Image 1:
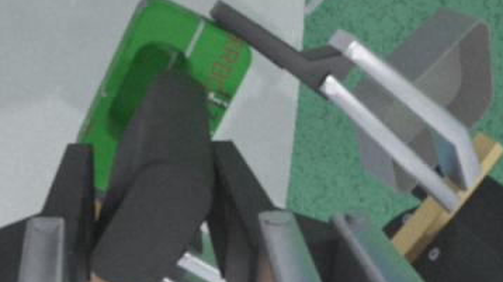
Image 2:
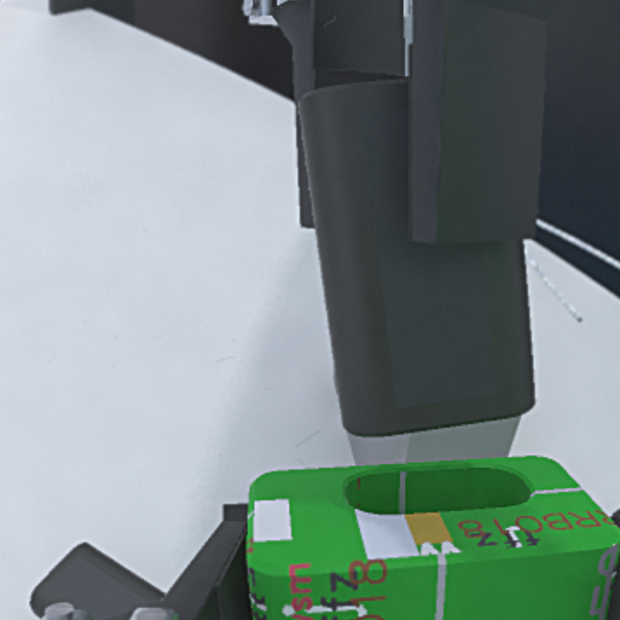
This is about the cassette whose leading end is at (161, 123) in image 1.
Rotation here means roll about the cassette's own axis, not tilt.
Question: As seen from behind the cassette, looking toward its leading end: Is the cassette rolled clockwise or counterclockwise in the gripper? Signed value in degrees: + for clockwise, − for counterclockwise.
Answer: 27
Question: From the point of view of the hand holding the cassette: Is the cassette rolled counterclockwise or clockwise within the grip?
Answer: Clockwise
